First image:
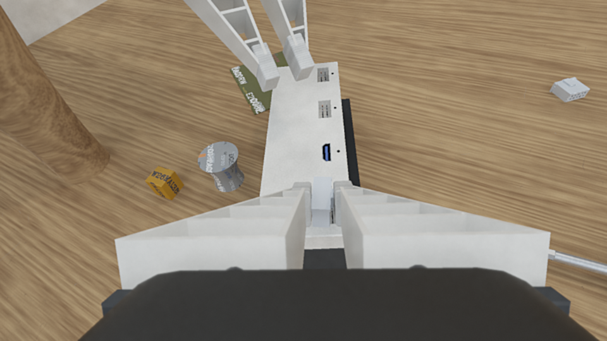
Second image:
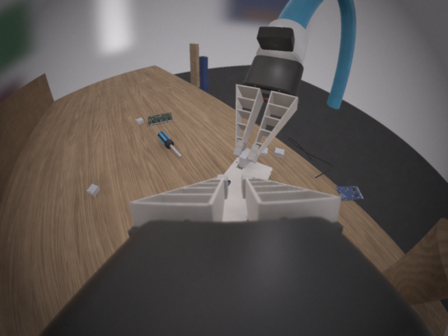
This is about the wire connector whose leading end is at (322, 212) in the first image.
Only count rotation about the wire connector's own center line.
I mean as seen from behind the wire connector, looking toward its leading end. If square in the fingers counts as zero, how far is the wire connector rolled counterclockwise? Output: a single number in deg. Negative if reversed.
-5
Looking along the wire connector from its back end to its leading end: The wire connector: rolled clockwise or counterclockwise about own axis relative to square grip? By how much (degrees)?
5° clockwise
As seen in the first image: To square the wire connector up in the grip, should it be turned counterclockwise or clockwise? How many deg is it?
5° counterclockwise
